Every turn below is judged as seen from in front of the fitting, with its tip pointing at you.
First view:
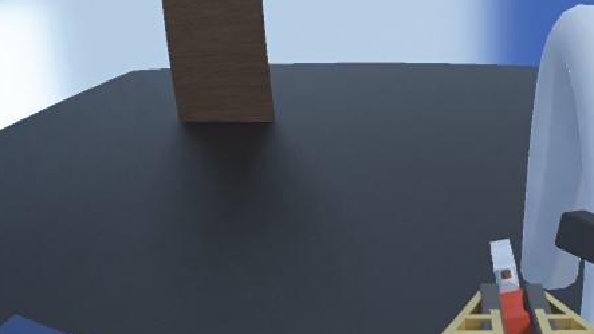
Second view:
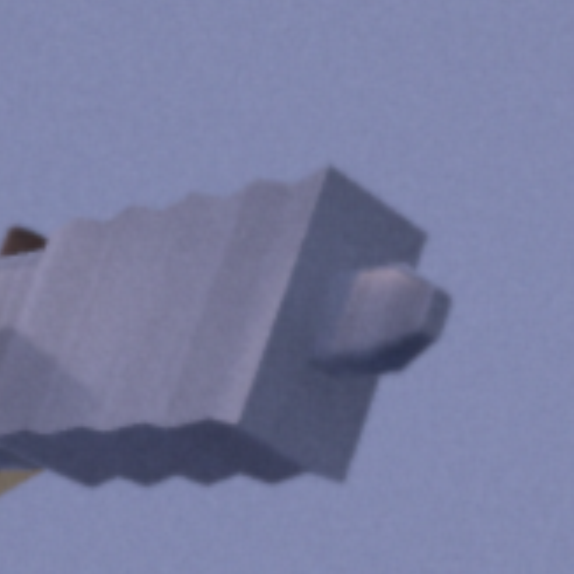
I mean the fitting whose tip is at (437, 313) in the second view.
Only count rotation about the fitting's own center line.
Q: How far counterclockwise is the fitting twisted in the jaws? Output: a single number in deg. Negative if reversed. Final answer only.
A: -12.0

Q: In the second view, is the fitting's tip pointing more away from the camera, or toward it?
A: toward
